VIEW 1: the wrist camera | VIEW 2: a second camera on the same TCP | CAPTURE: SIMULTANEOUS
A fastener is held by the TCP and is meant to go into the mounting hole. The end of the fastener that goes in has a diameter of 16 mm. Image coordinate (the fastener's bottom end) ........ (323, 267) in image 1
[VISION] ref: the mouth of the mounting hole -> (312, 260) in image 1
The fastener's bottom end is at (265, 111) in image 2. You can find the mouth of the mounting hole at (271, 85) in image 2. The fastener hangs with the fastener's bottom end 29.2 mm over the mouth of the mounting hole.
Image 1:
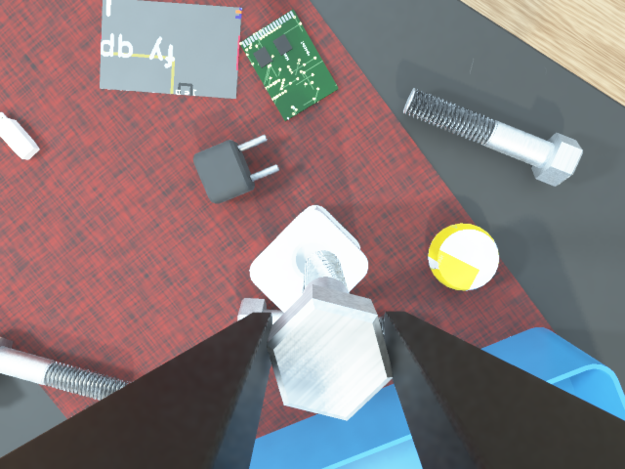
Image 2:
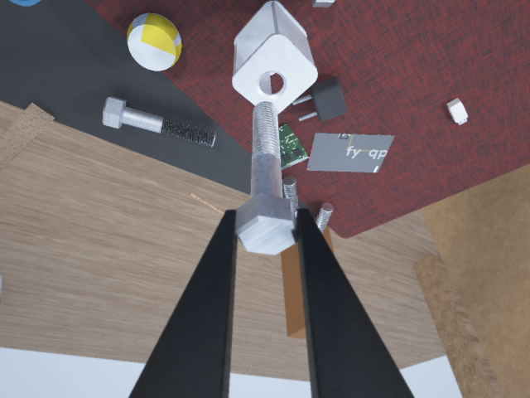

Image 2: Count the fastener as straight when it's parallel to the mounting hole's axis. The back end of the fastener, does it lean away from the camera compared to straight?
No
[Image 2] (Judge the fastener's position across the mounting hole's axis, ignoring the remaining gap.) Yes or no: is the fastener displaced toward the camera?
No
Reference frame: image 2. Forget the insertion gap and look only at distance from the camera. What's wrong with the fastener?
Too far from the camera.
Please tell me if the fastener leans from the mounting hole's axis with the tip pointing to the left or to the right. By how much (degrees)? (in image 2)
Right, 1.6 degrees
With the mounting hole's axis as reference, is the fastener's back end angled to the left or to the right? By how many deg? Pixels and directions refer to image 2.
Left, 1.6 degrees
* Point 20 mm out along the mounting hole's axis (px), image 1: (311, 267)
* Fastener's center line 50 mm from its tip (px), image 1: (325, 299)
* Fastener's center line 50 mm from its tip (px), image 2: (266, 162)
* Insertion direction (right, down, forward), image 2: [-0.04, -0.75, 0.66]
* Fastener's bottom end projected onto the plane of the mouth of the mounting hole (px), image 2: (263, 87)
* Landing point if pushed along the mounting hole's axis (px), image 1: (324, 257)
